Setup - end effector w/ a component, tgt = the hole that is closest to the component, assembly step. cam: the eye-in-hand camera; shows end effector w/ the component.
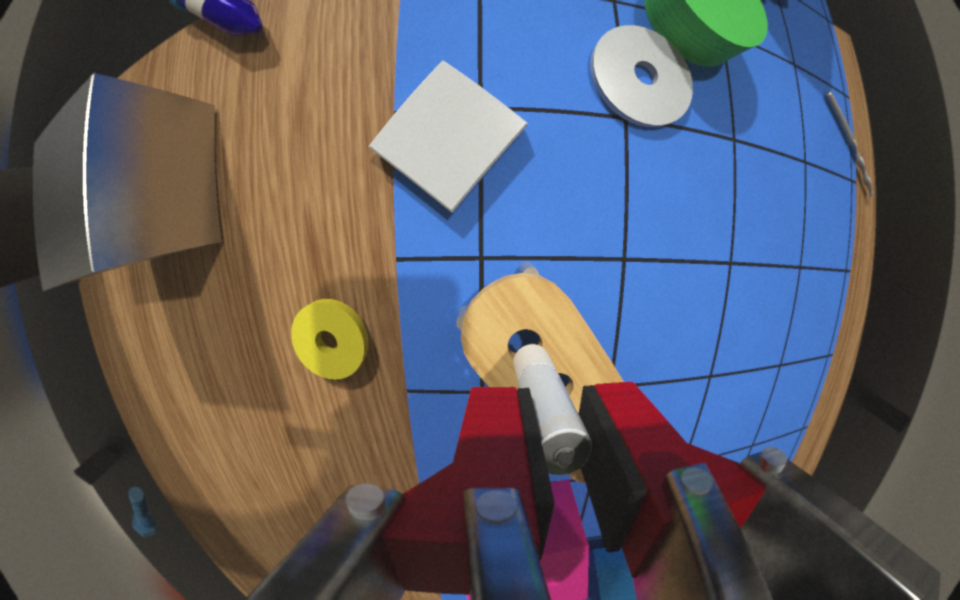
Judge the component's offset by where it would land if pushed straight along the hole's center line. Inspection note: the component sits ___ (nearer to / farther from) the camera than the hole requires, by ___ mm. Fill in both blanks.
Farther from, 1.7 mm
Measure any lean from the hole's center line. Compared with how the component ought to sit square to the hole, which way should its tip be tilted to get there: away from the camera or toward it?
Toward it
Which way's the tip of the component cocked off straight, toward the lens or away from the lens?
Away
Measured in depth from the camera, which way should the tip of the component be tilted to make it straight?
Toward the camera
